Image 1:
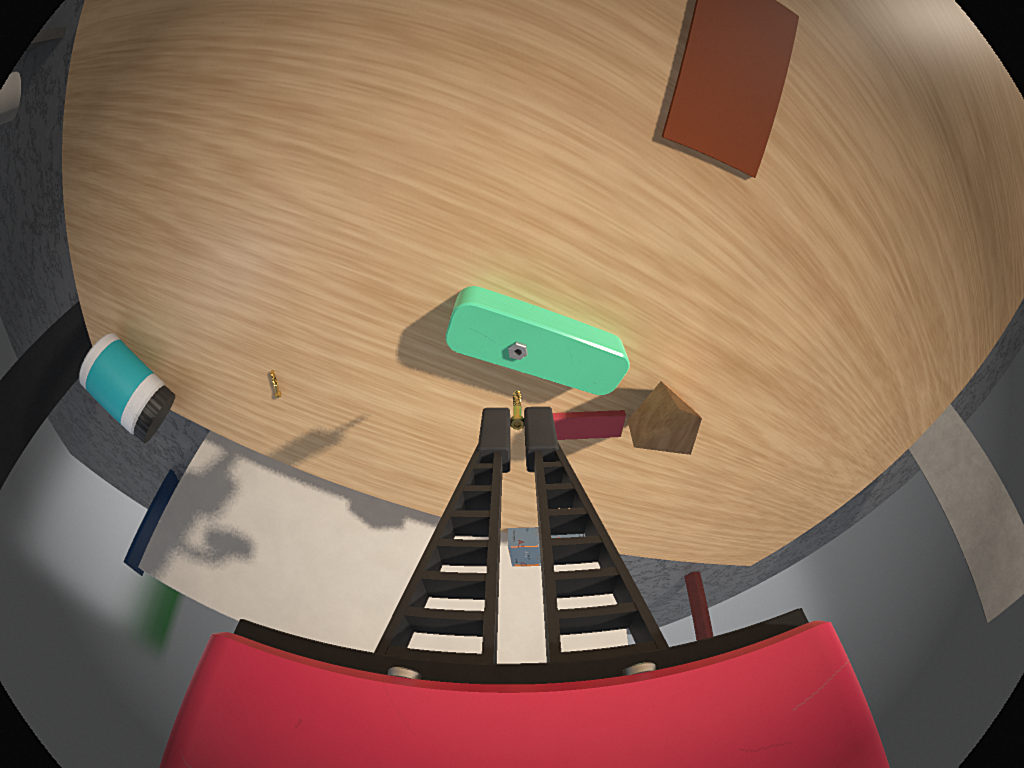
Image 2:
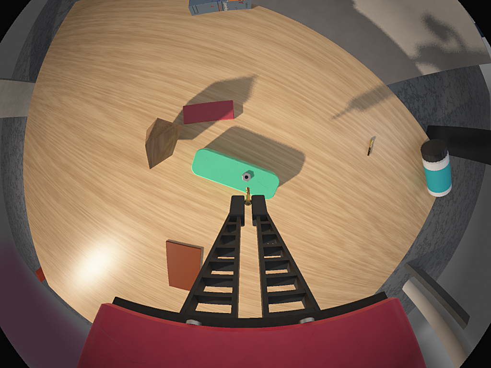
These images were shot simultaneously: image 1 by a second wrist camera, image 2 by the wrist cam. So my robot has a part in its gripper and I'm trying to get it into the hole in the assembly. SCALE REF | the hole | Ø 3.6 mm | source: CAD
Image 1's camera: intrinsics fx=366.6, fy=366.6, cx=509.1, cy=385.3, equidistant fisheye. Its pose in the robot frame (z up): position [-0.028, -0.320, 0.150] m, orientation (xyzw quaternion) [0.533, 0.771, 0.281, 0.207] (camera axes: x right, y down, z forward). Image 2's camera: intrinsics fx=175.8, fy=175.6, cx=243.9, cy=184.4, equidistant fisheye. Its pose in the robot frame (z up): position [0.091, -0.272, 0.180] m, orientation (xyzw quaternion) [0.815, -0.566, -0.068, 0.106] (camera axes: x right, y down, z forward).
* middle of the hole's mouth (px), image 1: (517, 352)
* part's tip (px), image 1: (516, 393)
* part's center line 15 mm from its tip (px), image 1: (517, 415)
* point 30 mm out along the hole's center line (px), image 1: (517, 398)
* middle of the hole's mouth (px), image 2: (246, 177)
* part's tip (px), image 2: (247, 188)
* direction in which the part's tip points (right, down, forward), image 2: [0.01, -0.46, 0.89]
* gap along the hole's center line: 30.0 mm
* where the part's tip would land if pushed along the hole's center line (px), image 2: (246, 179)
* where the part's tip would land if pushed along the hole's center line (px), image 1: (517, 347)

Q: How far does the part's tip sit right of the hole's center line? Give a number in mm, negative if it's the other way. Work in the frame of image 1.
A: -0.3

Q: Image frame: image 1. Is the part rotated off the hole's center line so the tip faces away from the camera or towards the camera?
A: away

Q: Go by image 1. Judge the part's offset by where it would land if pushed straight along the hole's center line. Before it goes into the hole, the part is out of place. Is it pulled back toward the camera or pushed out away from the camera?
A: Pulled back

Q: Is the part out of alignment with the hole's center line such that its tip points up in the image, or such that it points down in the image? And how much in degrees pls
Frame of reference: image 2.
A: 13.2 degrees up

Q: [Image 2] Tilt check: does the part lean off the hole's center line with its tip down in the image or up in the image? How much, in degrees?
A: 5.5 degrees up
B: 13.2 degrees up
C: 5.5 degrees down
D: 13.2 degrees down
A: B
